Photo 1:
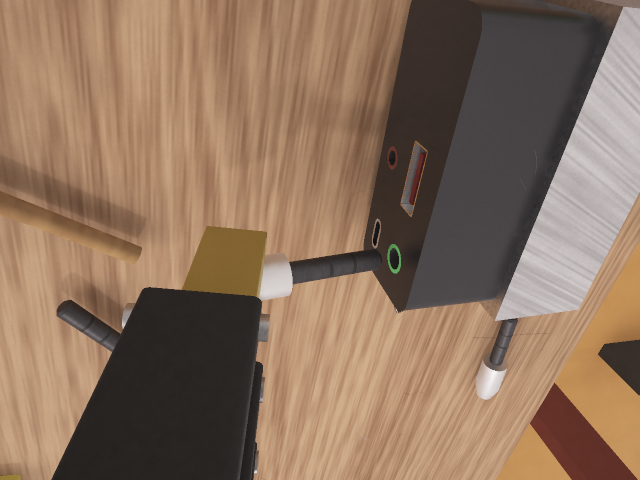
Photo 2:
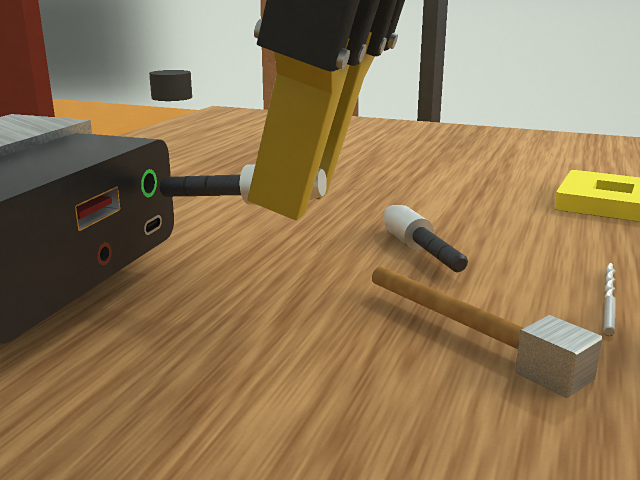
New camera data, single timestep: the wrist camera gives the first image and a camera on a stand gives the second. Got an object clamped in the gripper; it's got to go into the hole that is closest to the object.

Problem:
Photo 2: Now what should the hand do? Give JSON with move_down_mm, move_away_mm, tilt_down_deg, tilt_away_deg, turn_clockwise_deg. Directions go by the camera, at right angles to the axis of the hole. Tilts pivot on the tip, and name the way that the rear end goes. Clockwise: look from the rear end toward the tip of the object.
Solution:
{"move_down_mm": -0.7, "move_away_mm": -0.3, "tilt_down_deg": 6, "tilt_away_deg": 2, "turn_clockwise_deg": 0}
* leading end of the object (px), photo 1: (378, 258)
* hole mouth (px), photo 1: (394, 258)
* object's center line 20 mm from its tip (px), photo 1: (317, 268)
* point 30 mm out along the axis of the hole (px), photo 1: (298, 266)
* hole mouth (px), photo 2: (149, 183)
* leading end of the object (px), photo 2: (163, 186)
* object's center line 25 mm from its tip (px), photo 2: (233, 185)
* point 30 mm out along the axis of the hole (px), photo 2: (234, 192)
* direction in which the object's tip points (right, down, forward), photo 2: [-0.94, -0.01, 0.34]
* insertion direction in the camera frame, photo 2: [-0.95, -0.12, 0.29]
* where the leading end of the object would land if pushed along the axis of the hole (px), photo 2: (149, 185)
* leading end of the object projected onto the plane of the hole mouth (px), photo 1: (393, 257)
